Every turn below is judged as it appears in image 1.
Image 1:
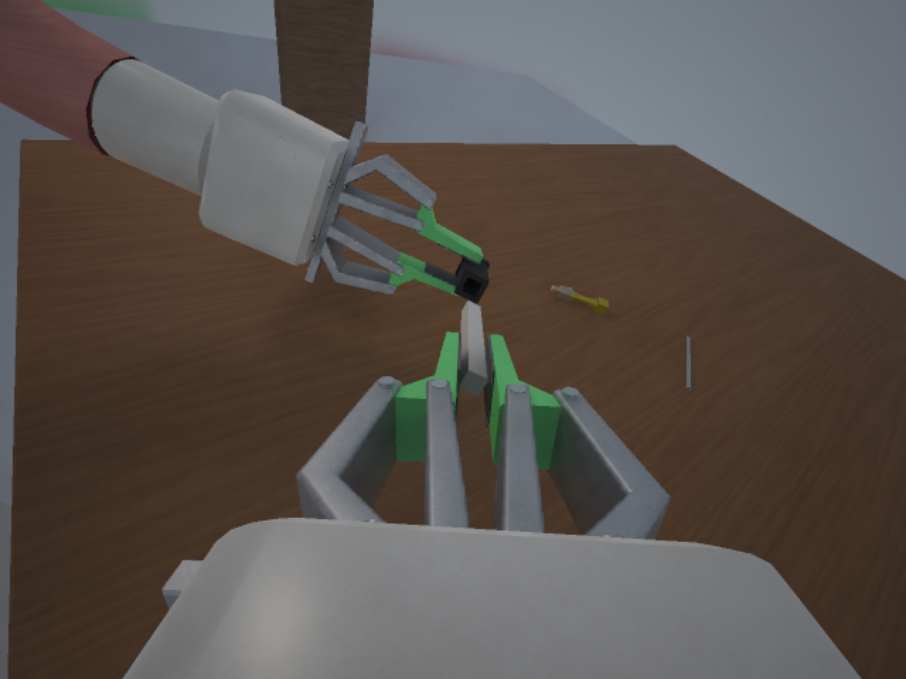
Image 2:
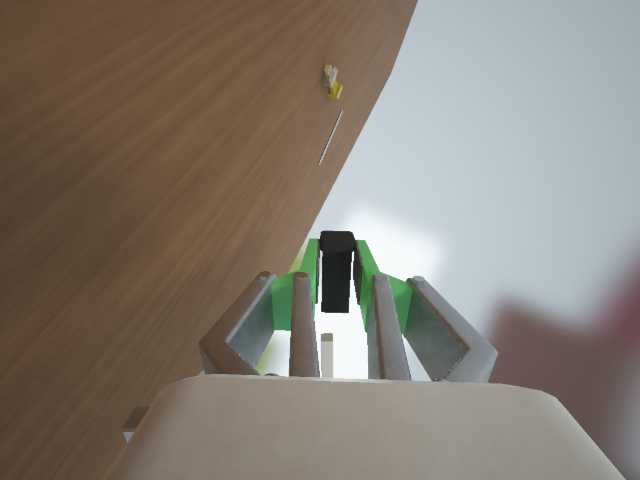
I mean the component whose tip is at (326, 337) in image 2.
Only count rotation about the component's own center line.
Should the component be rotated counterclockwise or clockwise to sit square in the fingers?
counterclockwise
